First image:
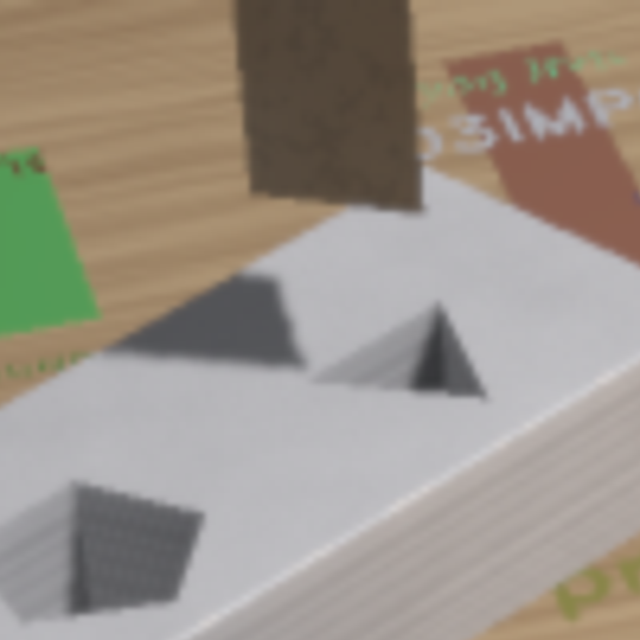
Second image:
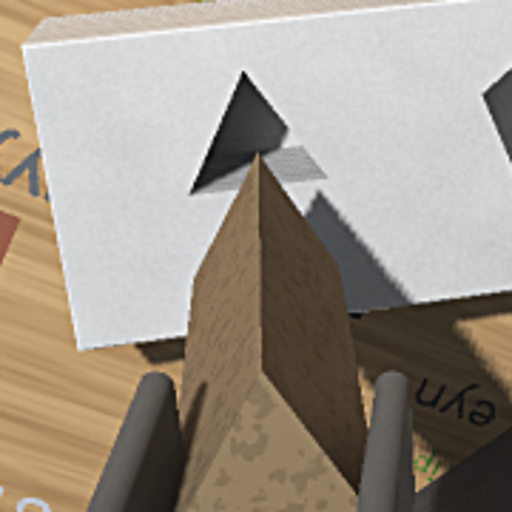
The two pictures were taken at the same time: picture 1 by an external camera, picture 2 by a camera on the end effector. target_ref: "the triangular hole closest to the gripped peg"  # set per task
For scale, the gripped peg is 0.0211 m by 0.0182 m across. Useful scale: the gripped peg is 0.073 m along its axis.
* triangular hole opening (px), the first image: x=411, y=360
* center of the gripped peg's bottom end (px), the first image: x=354, y=177
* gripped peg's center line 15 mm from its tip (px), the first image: x=345, y=58
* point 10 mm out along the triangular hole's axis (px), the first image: x=405, y=284
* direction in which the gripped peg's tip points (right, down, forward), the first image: [0.07, 0.70, 0.71]
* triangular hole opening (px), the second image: x=253, y=148
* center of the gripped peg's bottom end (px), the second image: x=264, y=233
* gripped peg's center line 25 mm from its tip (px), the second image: x=265, y=297
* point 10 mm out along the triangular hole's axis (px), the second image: x=253, y=166
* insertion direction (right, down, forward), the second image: [-0.18, -0.28, 0.94]
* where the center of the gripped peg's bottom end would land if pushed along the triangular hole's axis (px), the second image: x=262, y=189
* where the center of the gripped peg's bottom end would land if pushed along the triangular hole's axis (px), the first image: x=367, y=341
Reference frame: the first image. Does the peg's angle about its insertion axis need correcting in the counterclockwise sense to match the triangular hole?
Yes.
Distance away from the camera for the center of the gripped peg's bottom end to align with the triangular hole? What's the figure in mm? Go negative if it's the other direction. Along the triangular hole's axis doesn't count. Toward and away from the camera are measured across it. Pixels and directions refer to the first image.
-4.7
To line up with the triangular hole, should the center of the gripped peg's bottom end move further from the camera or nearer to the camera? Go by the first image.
nearer
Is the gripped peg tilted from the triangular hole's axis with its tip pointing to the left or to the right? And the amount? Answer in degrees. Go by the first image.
0°
